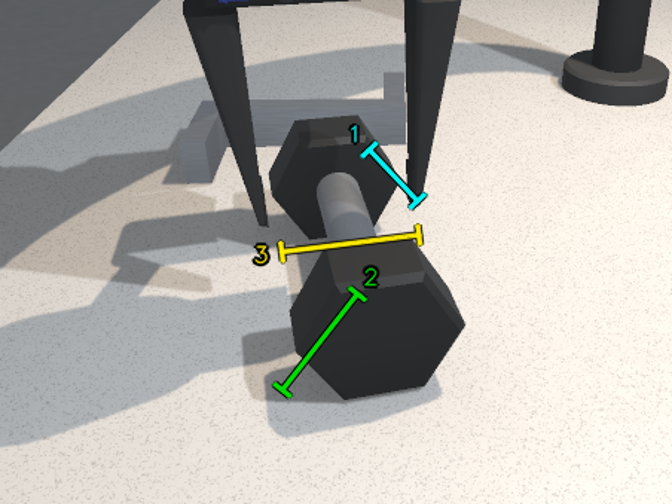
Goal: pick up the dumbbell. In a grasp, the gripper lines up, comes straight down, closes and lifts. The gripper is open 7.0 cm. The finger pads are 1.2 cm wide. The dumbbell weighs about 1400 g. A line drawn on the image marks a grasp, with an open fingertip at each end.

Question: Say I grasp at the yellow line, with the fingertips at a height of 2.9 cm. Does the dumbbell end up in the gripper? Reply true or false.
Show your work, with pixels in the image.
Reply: Open fingertips: [281, 251] and [418, 234]
Way in: clear.
The fingers overlap it by 1.5 cm from their tips.
Width at the pads: 2.3 cm
Once gripped, the pads press on it head-on.
Weight: about 1400 g
Center of mass: [352, 237], 0.1 cm horizontally from the middle of where it's gripped
The pads can hold that.
Answer: true
